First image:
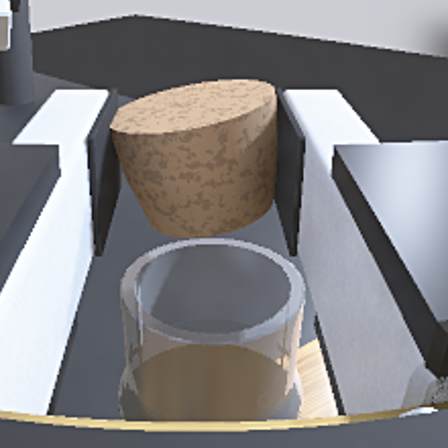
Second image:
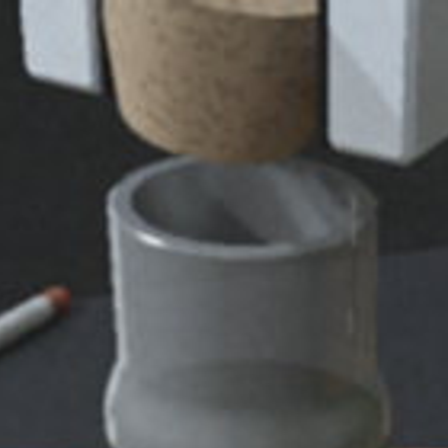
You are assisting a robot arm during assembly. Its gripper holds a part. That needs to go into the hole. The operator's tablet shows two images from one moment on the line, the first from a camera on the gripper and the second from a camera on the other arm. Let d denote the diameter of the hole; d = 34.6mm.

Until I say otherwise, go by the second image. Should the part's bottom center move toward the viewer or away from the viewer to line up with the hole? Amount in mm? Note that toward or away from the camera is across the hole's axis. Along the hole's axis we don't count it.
7 mm away
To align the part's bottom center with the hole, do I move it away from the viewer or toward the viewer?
Away
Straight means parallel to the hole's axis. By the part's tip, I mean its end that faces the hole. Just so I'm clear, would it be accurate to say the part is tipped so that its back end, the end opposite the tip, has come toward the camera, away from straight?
Yes
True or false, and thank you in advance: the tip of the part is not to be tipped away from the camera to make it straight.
True
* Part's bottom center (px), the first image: (211, 206)
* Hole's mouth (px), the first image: (212, 283)
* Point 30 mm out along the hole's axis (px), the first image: (214, 160)
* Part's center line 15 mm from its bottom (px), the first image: (198, 144)
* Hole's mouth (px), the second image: (243, 200)
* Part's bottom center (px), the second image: (216, 114)
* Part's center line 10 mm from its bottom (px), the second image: (223, 49)
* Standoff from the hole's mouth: 16 mm
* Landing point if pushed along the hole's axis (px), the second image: (219, 217)
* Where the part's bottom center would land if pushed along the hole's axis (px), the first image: (210, 265)
